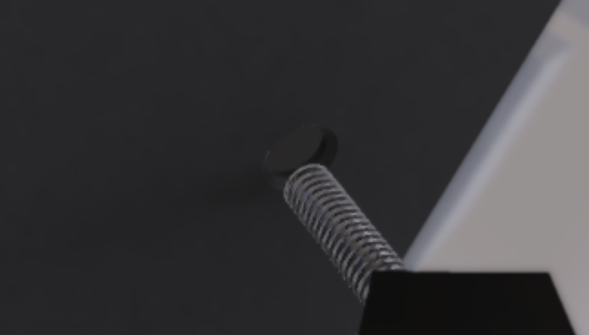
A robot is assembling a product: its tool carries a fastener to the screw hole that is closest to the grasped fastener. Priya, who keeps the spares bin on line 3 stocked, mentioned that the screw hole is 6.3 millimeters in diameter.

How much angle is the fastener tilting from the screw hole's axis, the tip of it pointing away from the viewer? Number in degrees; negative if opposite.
+9
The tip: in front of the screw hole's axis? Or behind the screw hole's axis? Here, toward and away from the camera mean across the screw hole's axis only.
behind
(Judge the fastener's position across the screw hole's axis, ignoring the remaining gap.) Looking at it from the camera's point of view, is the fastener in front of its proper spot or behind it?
behind
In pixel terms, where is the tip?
[306, 184]
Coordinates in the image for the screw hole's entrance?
[300, 158]
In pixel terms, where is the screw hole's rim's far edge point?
[312, 175]
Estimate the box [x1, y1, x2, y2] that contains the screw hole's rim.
[270, 132, 330, 183]
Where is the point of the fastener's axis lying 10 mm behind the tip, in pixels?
[353, 244]
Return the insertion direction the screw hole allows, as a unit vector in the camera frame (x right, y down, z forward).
[-0.49, -0.60, 0.63]
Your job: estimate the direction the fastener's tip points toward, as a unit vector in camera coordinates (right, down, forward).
[-0.48, -0.48, 0.73]
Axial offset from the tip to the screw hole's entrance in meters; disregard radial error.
0.0022 m
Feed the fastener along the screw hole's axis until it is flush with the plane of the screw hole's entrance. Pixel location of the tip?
[296, 169]
